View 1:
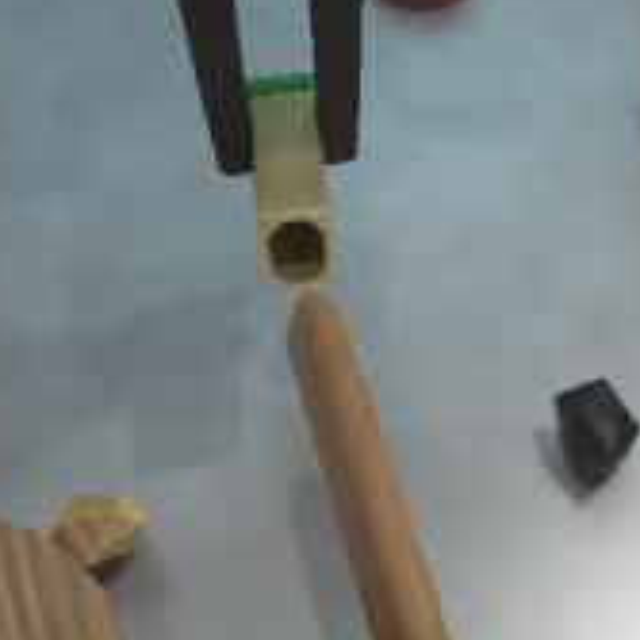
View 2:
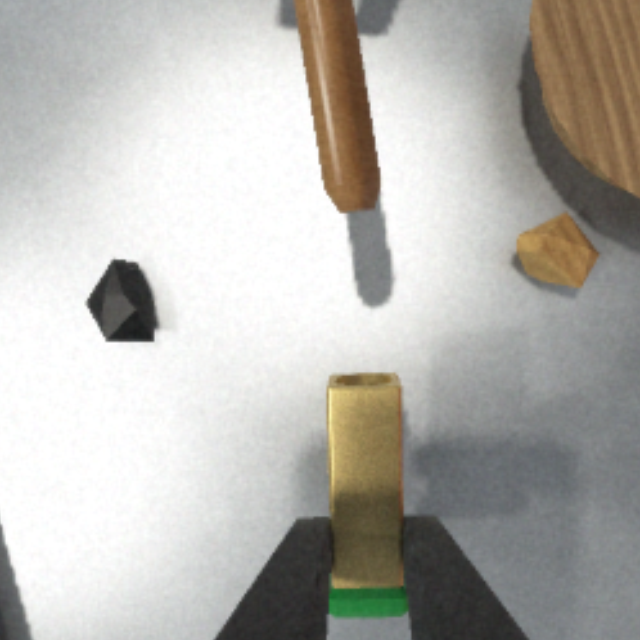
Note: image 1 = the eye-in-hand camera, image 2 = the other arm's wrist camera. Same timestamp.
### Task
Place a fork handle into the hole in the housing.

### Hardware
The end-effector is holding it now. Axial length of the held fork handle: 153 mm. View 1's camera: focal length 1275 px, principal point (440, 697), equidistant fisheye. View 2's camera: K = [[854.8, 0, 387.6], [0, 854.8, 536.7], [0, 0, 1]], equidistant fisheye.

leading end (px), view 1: (307, 307)
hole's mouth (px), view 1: (297, 252)
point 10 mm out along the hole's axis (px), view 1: (301, 291)
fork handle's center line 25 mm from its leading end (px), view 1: (345, 428)
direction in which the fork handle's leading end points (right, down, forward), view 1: [-0.27, -0.86, 0.43]
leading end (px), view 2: (357, 211)
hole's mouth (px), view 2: (363, 379)
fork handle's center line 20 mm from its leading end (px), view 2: (337, 89)
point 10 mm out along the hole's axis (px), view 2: (362, 323)
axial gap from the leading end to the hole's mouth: 29 mm
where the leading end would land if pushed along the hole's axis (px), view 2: (360, 392)
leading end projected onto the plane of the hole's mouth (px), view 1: (294, 187)

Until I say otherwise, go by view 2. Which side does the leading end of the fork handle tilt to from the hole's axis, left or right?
right

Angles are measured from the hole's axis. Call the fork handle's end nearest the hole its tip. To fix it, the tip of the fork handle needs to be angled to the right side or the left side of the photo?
It needs to be angled to the left side.

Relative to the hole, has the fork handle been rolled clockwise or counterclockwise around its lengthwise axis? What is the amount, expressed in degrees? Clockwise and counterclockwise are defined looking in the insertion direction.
25° clockwise

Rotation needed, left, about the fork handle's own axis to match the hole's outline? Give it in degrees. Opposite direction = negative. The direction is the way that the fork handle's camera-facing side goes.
-25

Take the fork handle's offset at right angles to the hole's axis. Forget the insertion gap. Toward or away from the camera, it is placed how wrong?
Too much toward the camera
